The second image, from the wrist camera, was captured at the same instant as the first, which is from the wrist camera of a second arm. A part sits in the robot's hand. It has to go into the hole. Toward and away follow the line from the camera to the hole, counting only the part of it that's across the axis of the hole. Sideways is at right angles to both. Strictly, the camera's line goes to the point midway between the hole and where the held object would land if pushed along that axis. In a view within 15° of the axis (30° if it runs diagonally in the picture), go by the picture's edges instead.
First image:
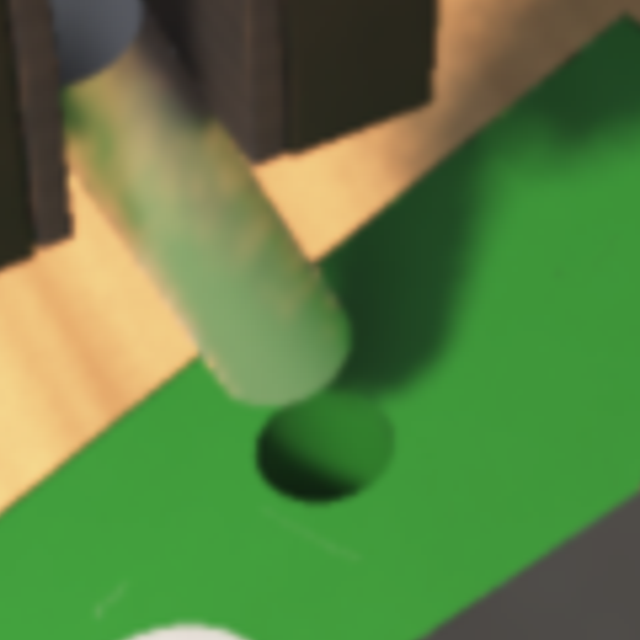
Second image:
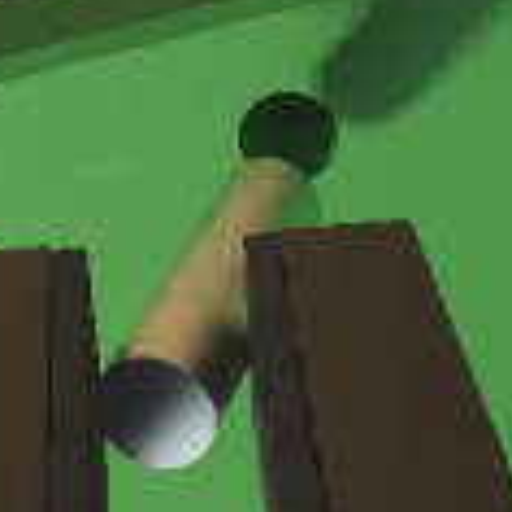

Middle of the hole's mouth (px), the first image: x=325, y=446
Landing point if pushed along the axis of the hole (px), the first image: x=316, y=458
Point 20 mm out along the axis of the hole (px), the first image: x=269, y=258
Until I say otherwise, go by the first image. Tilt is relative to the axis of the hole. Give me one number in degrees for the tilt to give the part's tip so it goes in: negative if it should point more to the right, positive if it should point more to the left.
+11°
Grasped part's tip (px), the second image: x=270, y=207
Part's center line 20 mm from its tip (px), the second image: x=206, y=320
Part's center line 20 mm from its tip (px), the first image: x=158, y=164
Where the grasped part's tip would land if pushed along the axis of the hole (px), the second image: x=278, y=143
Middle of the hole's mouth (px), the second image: x=288, y=138
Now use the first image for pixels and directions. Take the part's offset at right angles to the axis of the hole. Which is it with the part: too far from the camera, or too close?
Too close to the camera, 0.7 mm.
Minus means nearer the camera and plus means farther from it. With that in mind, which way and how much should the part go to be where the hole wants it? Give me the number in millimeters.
+0.7 mm
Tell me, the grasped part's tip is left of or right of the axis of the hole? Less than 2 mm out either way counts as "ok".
ok
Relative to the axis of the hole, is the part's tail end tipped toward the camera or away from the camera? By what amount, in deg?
0°
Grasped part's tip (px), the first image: x=283, y=347
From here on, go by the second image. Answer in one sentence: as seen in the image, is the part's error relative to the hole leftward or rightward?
Its error is leftward.
